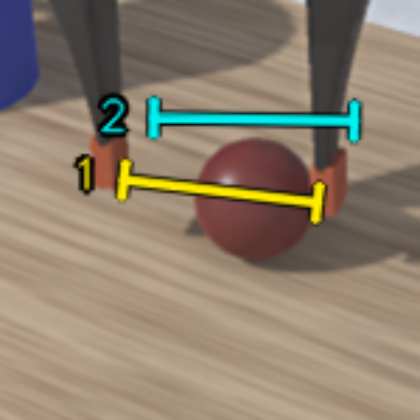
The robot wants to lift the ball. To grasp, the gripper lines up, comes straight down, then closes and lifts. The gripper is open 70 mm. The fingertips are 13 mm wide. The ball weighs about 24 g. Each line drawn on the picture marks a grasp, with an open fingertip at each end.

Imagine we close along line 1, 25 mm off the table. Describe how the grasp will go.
It's held firmly, and lifts cleanly.
